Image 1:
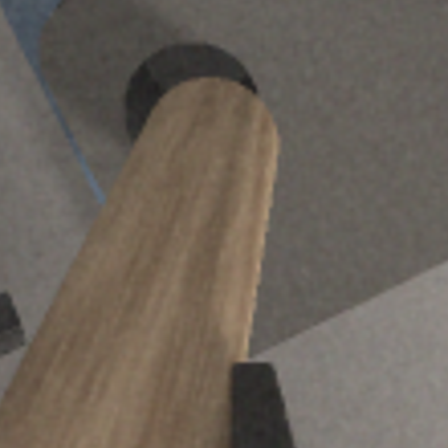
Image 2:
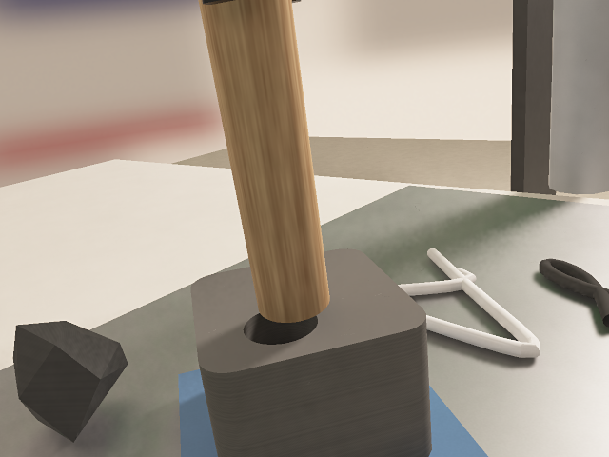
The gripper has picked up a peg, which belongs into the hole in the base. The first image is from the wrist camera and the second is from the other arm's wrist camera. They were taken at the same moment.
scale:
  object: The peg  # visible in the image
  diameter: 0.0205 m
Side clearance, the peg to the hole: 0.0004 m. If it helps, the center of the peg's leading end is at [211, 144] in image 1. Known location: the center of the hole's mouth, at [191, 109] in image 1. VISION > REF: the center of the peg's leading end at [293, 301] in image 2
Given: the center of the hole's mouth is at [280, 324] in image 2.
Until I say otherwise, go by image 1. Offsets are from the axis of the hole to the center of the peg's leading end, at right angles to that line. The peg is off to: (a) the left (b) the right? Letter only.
b

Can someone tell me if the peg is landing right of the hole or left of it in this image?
It's landing right of it.

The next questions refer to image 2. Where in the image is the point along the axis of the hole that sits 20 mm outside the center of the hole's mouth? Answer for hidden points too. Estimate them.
[271, 259]

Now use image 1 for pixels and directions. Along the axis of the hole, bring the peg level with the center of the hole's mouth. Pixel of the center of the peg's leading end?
[211, 133]

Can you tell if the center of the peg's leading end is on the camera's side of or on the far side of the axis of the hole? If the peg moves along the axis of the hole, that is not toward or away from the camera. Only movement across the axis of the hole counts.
far side

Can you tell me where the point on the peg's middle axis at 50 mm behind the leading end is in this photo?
[166, 280]

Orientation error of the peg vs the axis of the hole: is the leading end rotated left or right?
right

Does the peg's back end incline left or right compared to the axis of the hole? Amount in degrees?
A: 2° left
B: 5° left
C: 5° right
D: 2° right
B

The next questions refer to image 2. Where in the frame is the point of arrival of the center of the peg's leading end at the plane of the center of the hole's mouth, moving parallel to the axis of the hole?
[296, 318]

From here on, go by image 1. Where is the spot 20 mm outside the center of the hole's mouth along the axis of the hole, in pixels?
[187, 149]

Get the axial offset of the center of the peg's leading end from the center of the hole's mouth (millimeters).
5 mm

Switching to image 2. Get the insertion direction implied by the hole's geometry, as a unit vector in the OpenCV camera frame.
[0.11, 0.94, 0.32]

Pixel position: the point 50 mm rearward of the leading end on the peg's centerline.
[265, 128]

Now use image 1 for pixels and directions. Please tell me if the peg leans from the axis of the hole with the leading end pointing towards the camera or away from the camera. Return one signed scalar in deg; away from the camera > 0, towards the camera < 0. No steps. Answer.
0

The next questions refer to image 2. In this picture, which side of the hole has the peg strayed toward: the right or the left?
It has strayed toward the right.

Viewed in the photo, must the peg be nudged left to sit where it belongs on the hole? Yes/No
Yes

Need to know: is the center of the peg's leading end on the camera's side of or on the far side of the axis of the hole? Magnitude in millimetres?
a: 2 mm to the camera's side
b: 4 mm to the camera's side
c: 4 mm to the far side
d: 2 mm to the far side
d
